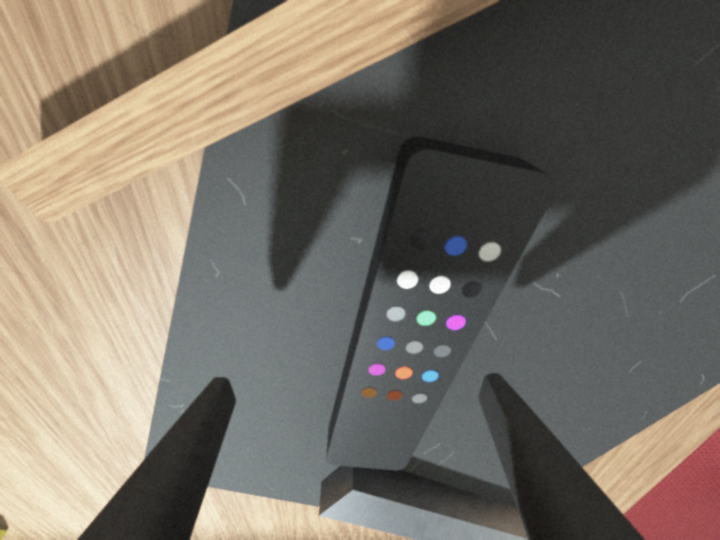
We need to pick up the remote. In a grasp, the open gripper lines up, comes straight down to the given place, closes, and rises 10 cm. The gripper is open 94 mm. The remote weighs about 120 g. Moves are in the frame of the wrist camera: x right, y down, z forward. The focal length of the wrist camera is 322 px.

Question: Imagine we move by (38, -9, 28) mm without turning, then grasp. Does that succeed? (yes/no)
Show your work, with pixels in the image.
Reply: Open fingertips: (338, 348) and (540, 345)
Their height above the table: 6 mm
Way in: clear.
The fingers overlap it by 12 mm from their tips.
Width at the pads: 47 mm
Once gripped, the pads press on it about 5° from head-on.
Weight: about 120 g
Center of mass: (403, 350), 2 mm horizontally from the middle of where it's gripped
The pads can hold that.
Answer: yes

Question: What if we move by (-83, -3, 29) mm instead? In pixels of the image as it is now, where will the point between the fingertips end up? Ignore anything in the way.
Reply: (180, 358)

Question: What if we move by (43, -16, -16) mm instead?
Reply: (486, 357)
